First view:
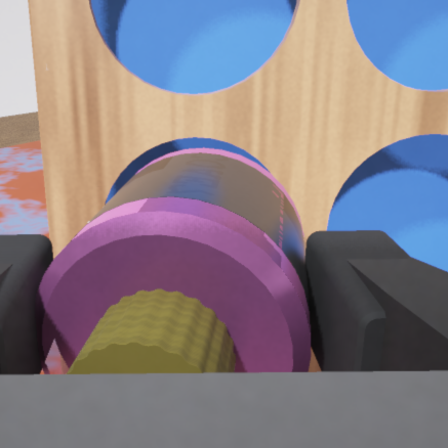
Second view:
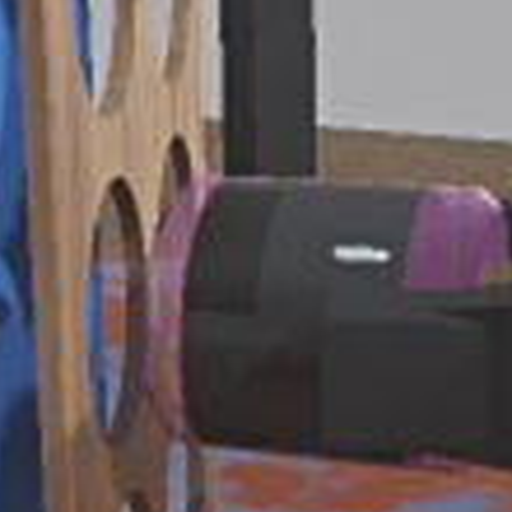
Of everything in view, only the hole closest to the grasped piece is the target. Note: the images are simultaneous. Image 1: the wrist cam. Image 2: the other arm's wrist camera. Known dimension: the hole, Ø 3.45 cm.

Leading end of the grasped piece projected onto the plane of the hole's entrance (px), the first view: (203, 229)
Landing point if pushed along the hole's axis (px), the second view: (122, 307)
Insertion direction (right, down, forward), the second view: [-0.98, -0.01, 0.17]
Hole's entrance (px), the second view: (119, 313)
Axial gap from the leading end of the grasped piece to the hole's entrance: 7.5 mm
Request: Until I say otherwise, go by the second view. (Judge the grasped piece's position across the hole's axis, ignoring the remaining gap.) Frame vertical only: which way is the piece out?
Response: Toward the top
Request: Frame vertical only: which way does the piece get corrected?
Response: Toward the bottom
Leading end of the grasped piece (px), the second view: (181, 308)
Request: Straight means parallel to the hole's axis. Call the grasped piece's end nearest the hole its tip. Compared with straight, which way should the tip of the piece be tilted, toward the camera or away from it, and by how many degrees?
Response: Toward the camera, 9°
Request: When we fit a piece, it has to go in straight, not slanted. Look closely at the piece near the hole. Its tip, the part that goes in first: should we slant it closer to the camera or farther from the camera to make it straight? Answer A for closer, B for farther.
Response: A
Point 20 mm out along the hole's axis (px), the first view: (198, 271)
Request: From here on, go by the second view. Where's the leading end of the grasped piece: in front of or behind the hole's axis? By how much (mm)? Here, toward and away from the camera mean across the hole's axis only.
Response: Behind, 1.4 mm
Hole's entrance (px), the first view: (194, 231)
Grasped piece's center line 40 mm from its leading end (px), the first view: (160, 362)
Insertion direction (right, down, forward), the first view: [0.01, -0.36, 0.93]
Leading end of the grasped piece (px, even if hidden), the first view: (205, 242)
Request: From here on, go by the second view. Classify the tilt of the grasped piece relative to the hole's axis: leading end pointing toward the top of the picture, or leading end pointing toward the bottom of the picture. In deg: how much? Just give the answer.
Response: Up, 4 degrees
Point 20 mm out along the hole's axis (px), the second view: (279, 316)
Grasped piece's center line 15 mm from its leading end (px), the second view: (297, 317)
